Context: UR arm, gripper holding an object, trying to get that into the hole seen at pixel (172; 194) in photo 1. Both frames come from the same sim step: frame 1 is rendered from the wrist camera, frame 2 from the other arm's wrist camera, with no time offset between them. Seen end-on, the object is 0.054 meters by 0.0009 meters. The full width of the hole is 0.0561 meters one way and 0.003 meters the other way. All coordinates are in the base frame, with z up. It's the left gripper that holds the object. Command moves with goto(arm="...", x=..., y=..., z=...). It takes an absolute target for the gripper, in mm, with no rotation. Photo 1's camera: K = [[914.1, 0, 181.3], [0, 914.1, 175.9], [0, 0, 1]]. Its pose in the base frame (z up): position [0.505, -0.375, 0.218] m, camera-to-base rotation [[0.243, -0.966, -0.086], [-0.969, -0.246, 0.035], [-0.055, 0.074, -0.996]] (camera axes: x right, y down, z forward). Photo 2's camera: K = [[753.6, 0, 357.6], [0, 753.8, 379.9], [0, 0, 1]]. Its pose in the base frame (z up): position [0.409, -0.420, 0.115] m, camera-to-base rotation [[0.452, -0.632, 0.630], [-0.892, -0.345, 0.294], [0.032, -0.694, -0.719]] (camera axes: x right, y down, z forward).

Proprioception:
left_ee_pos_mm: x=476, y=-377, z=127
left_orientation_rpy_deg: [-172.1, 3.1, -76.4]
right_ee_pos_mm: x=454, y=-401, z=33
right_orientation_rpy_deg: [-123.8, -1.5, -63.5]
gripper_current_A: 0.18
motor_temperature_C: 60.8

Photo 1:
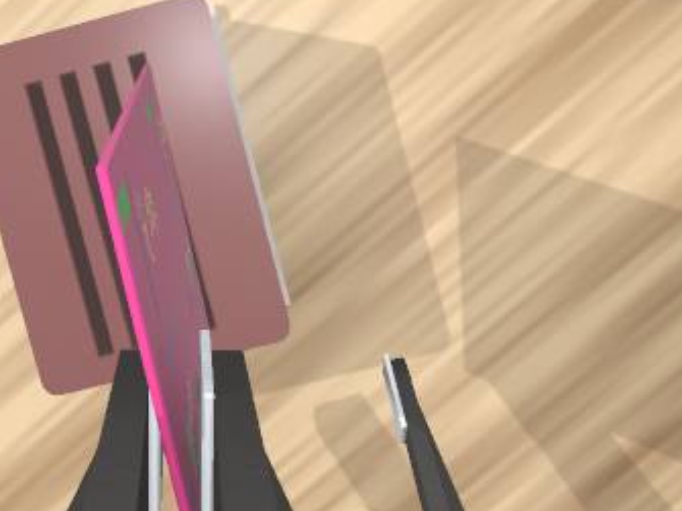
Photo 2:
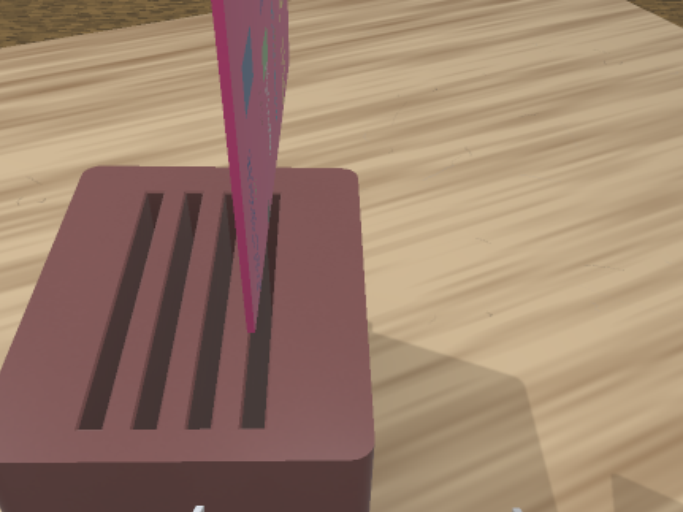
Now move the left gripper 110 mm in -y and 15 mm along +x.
goto(arm="left", x=491, y=-487, z=127)
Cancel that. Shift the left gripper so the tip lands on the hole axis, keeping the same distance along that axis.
goto(arm="left", x=477, y=-374, z=127)
